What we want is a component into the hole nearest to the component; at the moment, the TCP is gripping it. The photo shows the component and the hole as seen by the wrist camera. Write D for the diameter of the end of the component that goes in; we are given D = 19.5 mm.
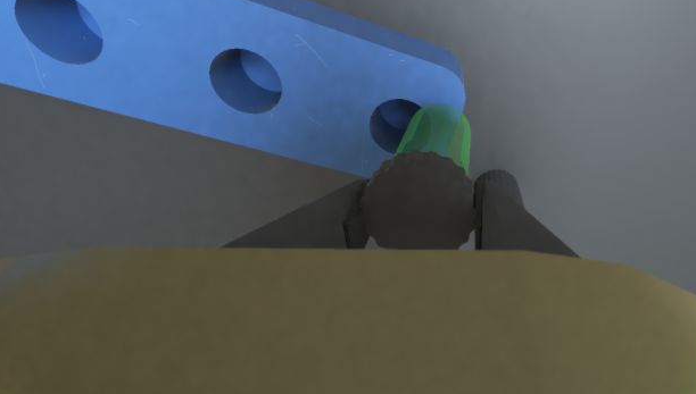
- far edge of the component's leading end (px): (436, 156)
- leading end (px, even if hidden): (440, 132)
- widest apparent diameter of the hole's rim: 63 px
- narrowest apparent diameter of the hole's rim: 55 px
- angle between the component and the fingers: 0 deg
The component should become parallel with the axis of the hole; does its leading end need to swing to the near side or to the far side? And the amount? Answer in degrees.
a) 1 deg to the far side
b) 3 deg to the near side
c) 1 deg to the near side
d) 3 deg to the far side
b
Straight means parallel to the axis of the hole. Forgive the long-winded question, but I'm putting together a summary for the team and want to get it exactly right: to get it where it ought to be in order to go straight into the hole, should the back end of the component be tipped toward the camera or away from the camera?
Away
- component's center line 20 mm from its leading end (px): (433, 159)
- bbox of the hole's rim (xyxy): [369, 98, 431, 155]
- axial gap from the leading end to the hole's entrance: 7.8 mm
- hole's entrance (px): (400, 128)
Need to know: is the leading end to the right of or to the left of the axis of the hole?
right
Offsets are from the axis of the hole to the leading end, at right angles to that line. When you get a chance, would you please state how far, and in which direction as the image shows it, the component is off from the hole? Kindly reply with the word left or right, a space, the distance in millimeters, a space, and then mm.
right 12.7 mm
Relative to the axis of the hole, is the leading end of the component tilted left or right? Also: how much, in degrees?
5 deg right
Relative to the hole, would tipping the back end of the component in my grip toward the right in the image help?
Yes
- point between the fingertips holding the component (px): (425, 198)
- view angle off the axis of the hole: 25 deg
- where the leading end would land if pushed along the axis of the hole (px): (440, 122)
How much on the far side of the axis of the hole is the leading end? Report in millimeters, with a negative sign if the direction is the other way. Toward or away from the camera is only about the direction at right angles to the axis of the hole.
-4.1
